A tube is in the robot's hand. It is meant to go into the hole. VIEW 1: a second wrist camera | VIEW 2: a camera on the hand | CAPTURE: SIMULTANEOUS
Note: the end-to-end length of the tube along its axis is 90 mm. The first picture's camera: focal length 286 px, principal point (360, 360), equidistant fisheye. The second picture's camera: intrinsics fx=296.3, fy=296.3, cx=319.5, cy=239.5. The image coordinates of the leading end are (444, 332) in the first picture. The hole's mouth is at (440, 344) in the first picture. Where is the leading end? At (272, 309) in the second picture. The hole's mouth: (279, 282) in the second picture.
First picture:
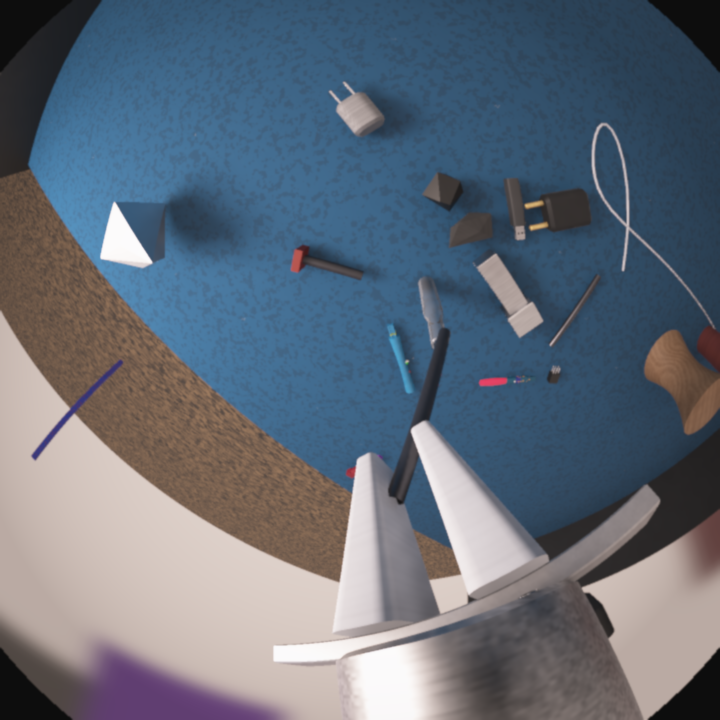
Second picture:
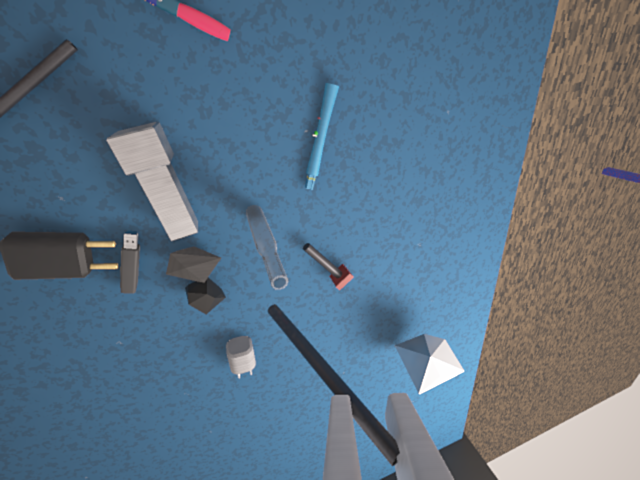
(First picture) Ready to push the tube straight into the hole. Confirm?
No. Swing the tube's tail end 16° right and 4° to the near side, pivoting on its leading end. Shift the tube 4 mm left and 12 mm to the far side. Then push it straight in.
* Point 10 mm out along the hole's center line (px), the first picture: (442, 354)
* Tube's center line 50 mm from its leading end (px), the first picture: (424, 407)
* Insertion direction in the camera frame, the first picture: [0.13, -0.56, 0.82]
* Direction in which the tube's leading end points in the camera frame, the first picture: [0.36, -0.65, 0.67]
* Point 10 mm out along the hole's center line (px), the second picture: (283, 293)
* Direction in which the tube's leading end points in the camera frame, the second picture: [-0.58, -0.39, 0.71]
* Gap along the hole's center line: 8 mm
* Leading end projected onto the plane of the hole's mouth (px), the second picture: (269, 299)
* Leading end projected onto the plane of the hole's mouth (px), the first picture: (442, 325)
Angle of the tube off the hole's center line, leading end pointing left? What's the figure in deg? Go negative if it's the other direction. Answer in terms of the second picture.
17
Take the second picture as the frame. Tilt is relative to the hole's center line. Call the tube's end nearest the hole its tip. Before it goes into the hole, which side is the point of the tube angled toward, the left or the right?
It's angled toward the left.
